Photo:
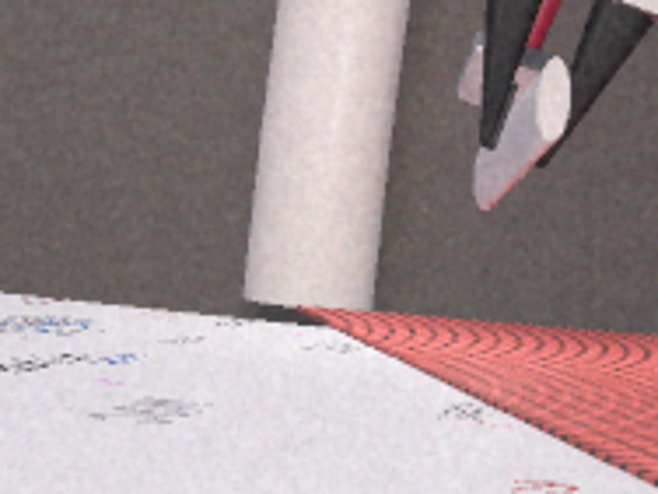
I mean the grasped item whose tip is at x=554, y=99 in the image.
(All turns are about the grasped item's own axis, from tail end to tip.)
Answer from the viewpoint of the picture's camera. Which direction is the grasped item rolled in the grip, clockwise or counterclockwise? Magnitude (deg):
Counterclockwise, 15.1°
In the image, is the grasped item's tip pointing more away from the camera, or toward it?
Toward
